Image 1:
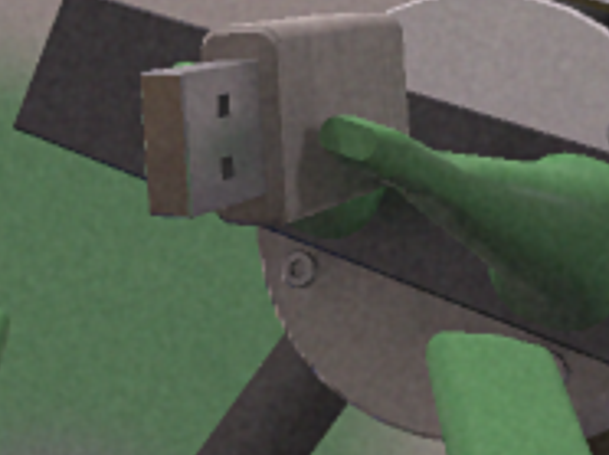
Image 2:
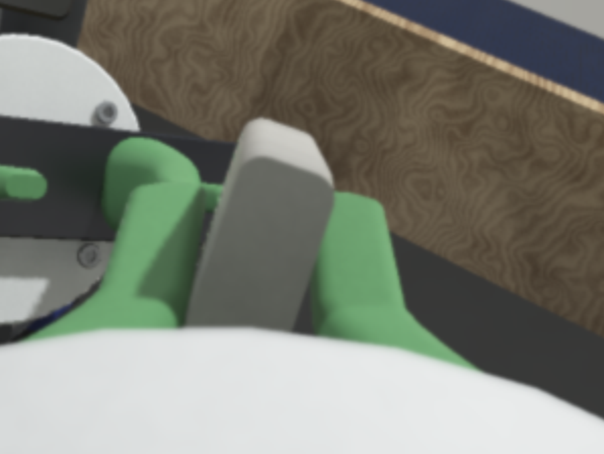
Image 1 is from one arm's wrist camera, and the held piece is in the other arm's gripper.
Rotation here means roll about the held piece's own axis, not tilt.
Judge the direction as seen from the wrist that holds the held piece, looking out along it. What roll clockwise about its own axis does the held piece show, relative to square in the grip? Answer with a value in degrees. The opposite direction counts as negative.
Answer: +16.2
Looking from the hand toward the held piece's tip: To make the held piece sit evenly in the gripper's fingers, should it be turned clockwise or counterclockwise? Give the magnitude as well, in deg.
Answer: counterclockwise, 16.2°
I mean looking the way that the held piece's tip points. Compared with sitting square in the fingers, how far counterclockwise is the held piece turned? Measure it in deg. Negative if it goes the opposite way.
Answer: -16.2
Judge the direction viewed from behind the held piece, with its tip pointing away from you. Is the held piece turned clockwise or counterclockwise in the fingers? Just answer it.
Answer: clockwise
